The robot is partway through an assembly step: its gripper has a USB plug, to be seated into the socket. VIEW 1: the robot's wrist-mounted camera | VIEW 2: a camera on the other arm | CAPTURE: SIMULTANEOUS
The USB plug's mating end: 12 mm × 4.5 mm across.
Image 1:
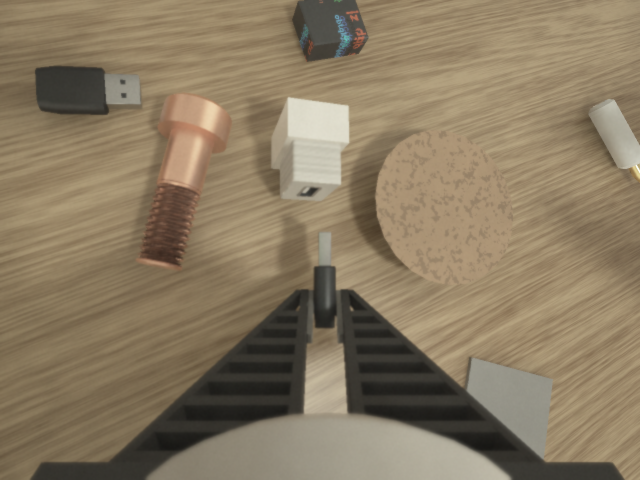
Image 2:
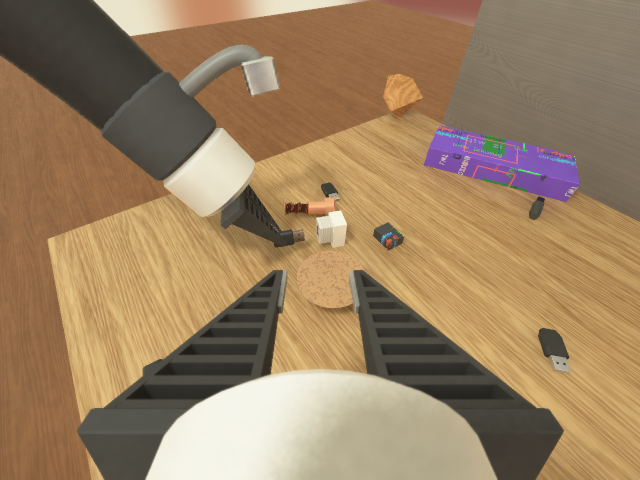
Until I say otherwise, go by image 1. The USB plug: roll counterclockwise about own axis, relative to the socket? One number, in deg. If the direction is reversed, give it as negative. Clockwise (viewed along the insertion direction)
17

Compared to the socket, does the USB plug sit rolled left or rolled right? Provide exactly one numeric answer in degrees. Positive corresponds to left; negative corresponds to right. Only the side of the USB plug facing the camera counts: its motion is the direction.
17

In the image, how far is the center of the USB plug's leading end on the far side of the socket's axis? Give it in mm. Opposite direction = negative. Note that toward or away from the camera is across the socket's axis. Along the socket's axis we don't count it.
-2
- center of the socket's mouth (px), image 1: (308, 191)
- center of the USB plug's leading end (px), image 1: (324, 234)
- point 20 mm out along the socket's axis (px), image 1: (309, 244)
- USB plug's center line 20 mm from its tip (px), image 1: (324, 288)
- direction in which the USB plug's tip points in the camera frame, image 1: [0.00, -0.99, 0.11]
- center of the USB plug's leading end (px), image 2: (304, 234)
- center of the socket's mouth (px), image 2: (317, 231)
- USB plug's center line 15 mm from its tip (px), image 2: (290, 237)
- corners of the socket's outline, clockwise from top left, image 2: (317, 225), (318, 228), (318, 236), (317, 233)
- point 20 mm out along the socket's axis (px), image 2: (300, 233)
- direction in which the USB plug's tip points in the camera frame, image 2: [0.97, -0.18, 0.15]
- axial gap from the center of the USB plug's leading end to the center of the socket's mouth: 17 mm
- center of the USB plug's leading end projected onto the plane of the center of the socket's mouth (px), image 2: (319, 232)
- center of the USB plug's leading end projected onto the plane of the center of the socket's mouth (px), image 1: (324, 190)

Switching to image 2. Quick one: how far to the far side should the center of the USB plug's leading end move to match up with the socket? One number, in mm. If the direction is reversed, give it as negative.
6

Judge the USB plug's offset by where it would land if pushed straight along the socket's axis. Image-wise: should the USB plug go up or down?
Up

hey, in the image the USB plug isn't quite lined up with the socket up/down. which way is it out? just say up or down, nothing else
down
